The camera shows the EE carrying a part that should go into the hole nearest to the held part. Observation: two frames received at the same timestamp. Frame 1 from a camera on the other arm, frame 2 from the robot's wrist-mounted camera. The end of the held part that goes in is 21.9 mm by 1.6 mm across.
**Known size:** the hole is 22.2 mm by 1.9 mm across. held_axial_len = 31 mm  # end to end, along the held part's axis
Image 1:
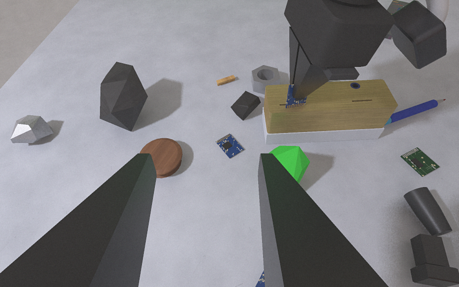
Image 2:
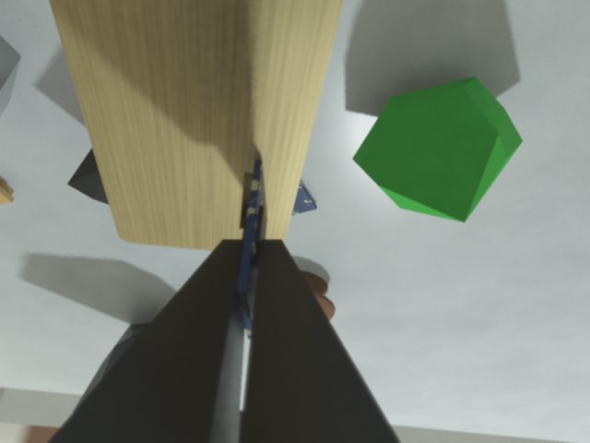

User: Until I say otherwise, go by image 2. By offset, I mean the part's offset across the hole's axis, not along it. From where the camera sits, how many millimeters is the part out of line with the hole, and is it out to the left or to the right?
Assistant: 3.5 mm, to the right

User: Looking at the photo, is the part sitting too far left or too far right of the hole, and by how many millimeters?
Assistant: Too far right, 3.5 mm

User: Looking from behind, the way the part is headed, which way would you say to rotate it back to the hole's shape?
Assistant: Clockwise.

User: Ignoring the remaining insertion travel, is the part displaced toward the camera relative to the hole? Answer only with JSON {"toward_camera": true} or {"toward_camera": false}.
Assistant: {"toward_camera": true}
